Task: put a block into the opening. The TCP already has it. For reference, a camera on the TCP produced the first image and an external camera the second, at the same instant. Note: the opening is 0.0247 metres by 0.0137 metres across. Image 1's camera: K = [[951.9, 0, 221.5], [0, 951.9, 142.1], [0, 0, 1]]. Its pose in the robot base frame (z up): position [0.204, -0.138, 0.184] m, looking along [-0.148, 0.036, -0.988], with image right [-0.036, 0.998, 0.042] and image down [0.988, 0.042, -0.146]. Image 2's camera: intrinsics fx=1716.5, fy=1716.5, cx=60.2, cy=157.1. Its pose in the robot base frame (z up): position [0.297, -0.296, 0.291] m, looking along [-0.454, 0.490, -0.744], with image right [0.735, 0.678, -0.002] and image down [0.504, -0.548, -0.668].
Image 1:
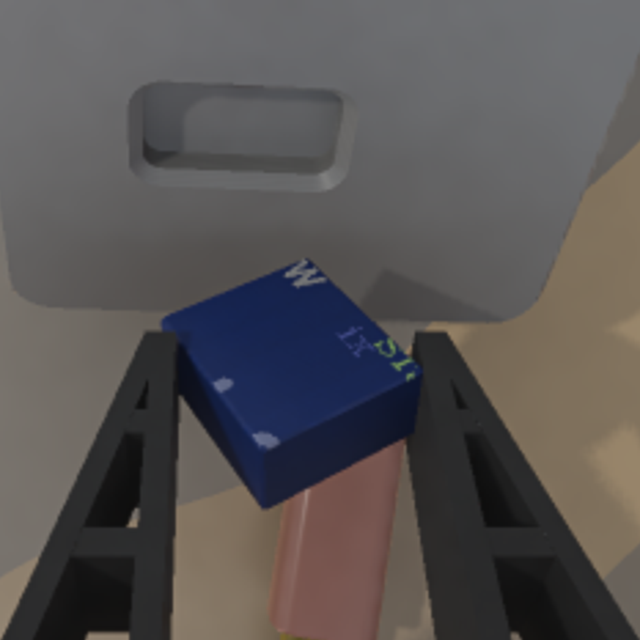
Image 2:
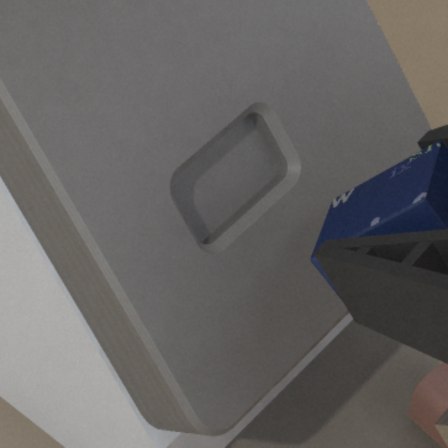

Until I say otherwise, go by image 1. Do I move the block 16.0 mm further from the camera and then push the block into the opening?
No. That move goes the wrong way. Swing the block's rear end 30 degrees to the left and 9 degrees further from the camera, pivoting on its leading end. Turn it 3 degrees clockwise, as seen from its rear end. Move the block 16.0 mm nearer to the camera. Then guide it straight in.
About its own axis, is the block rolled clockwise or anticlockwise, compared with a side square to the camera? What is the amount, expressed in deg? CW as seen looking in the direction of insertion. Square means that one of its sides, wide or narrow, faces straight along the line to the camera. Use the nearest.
28 degrees clockwise
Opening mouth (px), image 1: (241, 139)
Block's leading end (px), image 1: (237, 315)
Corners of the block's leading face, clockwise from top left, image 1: (159, 316), (308, 255), (307, 314), (165, 376)
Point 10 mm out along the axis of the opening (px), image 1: (242, 195)
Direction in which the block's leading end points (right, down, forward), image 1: [-0.49, -0.45, 0.75]
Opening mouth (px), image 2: (237, 177)
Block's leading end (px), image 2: (337, 250)
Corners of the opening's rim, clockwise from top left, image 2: (172, 183), (263, 105), (298, 170), (210, 250)
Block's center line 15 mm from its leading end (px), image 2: (411, 211)
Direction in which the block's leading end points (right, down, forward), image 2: [-0.72, 0.46, 0.52]
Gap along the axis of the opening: 14.7 mm
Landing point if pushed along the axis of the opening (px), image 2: (280, 251)
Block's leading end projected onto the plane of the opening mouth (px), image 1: (236, 229)
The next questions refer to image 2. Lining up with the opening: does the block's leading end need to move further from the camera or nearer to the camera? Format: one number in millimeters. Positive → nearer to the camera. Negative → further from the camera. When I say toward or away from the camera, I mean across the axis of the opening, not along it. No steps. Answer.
8.9
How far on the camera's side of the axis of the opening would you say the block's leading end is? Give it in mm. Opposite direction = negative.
-8.9
